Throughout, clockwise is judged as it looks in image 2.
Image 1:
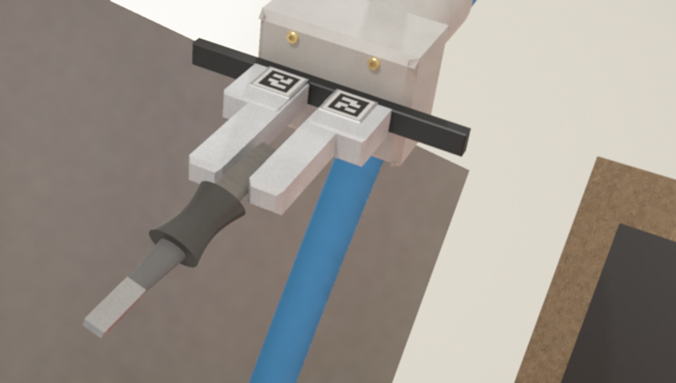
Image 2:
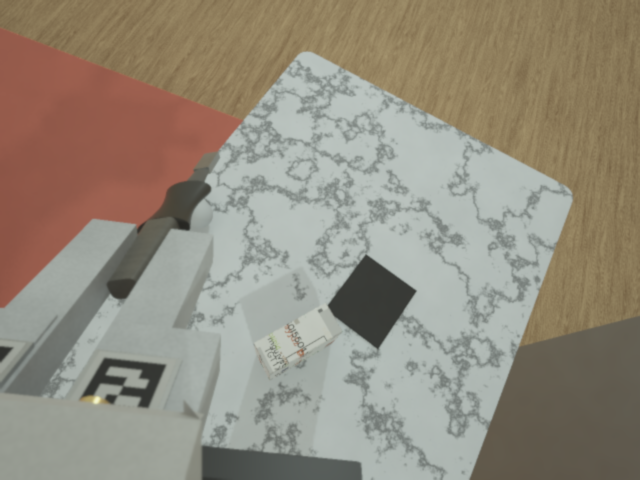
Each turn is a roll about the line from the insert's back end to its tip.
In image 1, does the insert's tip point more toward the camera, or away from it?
toward

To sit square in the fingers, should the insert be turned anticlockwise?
no
